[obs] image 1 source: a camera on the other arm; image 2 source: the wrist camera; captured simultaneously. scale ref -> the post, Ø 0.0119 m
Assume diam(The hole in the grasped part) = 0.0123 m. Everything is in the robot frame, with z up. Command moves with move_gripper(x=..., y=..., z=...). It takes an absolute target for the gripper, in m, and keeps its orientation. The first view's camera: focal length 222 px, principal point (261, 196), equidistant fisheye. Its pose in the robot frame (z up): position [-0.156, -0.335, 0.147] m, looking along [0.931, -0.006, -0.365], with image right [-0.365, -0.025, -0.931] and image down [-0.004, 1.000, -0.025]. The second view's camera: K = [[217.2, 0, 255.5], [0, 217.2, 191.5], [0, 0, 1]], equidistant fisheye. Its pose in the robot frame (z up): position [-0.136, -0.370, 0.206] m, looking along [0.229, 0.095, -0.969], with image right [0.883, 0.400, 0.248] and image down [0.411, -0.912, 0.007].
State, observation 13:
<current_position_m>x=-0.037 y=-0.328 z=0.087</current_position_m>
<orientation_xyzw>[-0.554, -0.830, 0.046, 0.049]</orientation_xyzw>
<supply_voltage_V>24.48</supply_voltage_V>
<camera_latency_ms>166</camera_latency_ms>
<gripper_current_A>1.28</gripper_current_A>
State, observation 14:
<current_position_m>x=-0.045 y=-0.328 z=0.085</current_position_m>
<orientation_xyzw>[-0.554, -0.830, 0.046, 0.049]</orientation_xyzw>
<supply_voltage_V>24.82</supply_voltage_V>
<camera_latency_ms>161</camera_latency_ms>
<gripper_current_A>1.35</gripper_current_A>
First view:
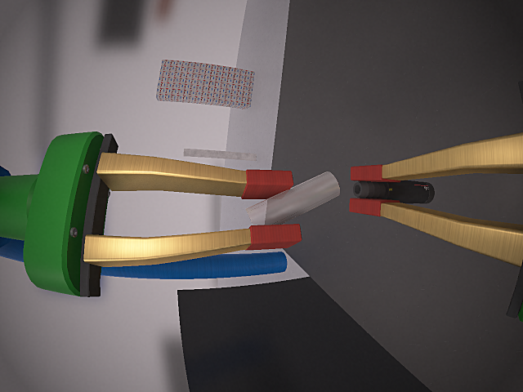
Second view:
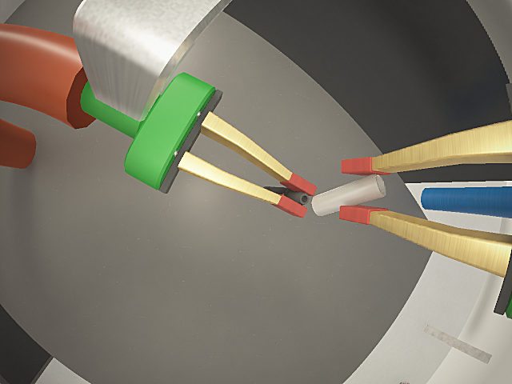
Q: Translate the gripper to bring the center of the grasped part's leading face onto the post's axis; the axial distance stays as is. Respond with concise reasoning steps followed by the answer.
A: Now at x=-0.045 y=-0.328 z=0.085
Move by x=-0.004 y=0.003 z=0.000
x: -0.045 - 0.004 = -0.049
y: -0.328 + 0.003 = -0.325
z: 0.085 + 0.000 = 0.085
Answer: move_gripper(x=-0.049, y=-0.325, z=0.085)
